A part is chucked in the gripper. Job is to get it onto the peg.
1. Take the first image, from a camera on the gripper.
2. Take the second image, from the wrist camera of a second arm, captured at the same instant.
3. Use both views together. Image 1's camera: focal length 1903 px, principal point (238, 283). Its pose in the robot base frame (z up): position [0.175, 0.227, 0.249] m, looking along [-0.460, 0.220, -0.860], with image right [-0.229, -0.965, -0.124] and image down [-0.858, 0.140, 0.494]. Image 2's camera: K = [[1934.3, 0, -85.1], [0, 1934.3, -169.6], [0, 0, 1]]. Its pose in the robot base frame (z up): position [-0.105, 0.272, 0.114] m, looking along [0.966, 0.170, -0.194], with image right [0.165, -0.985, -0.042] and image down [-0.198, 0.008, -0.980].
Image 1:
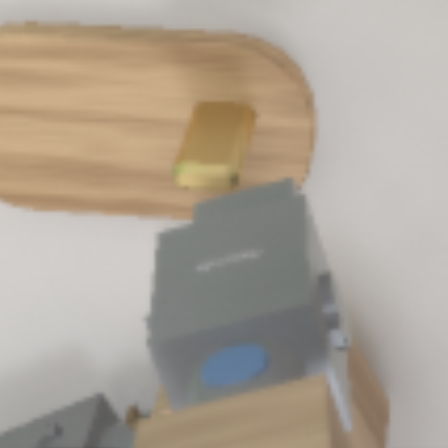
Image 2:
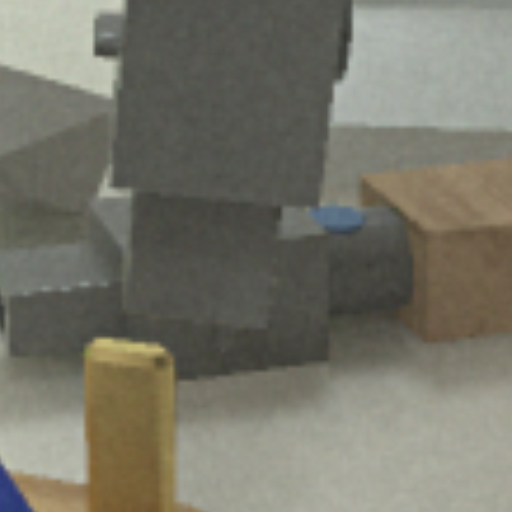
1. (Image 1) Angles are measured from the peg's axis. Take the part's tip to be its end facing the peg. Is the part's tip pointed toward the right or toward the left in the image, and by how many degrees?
Toward the left, 7°

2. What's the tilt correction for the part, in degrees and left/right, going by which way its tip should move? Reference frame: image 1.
7° right

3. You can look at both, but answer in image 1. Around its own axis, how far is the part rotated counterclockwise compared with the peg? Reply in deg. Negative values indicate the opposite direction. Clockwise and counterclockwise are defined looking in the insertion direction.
+17
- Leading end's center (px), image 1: (251, 216)
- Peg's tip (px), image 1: (204, 181)
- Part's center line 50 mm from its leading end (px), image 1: (250, 440)
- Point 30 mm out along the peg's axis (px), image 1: (168, 296)
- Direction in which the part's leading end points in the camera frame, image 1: [0.01, -0.50, 0.87]
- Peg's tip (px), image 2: (128, 346)
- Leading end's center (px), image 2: (194, 301)
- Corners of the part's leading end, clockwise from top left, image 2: (123, 274), (262, 289), (268, 330), (123, 314)
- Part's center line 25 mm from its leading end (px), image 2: (221, 54)
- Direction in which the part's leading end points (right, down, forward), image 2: [-0.06, 0.97, 0.24]
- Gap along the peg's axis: 6.4 mm
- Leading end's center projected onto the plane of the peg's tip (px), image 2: (195, 363)
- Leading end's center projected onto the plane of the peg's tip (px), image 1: (257, 194)

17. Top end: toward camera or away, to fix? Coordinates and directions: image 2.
away
